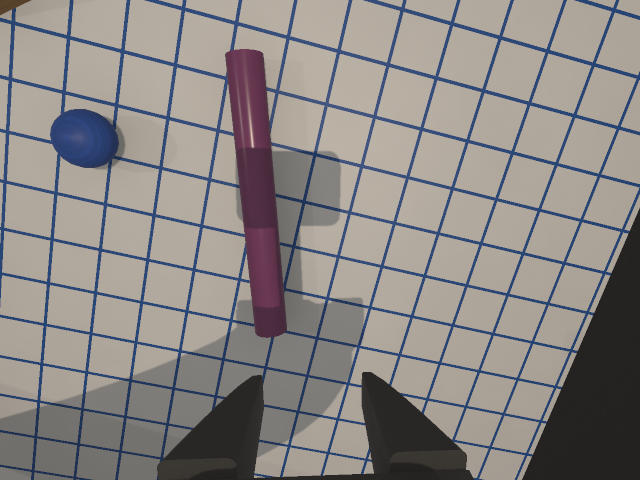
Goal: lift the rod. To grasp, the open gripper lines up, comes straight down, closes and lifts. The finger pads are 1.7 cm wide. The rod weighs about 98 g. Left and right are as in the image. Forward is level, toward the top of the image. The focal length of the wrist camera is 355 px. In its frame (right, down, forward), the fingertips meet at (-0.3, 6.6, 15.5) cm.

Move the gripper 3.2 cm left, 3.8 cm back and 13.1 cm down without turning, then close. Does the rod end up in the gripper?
Yes
